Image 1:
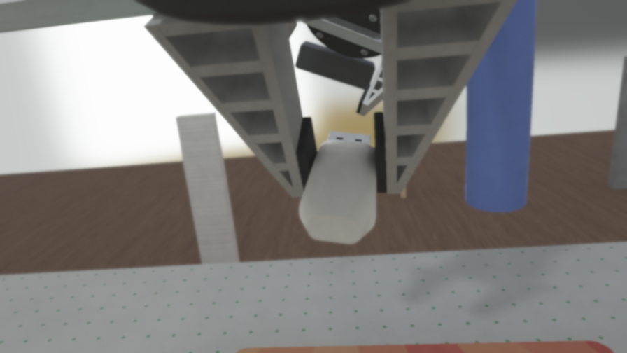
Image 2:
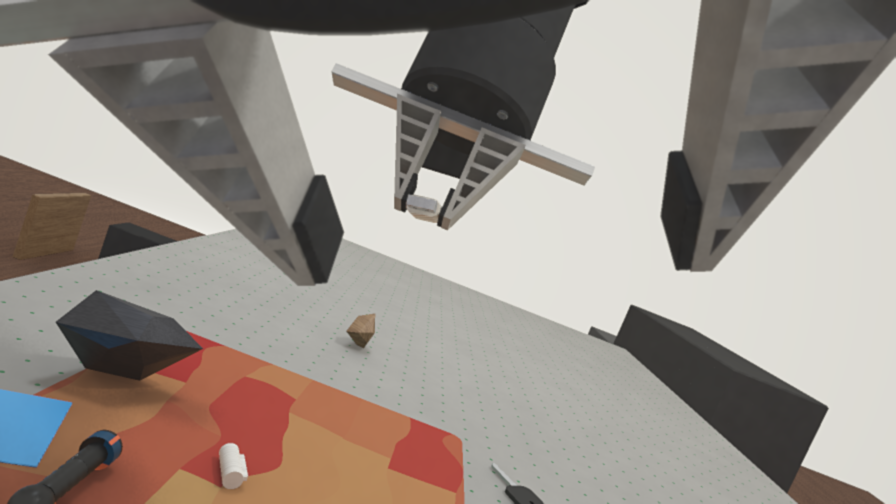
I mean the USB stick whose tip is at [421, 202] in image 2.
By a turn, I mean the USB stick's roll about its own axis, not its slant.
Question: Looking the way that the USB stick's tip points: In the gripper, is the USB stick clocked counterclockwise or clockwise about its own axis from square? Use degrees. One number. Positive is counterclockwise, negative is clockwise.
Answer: -10
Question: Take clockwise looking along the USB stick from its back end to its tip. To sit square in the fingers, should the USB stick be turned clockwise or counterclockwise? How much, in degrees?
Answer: 10° counterclockwise
